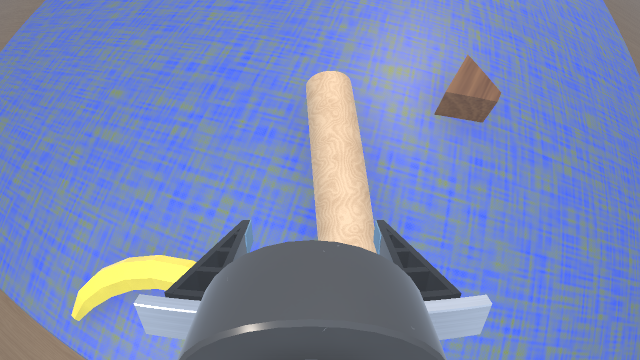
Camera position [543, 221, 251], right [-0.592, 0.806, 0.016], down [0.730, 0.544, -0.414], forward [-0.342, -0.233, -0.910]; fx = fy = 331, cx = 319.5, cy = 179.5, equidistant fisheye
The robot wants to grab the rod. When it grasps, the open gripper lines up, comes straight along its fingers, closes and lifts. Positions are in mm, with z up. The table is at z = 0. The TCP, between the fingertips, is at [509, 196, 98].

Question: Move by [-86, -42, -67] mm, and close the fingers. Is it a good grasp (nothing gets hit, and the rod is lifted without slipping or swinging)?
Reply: Yes

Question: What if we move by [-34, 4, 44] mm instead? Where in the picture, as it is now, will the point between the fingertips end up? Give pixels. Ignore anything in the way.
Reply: [374, 139]

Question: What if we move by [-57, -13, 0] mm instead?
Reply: [355, 136]

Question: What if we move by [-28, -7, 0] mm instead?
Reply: [334, 180]

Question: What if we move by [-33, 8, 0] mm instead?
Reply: [365, 190]
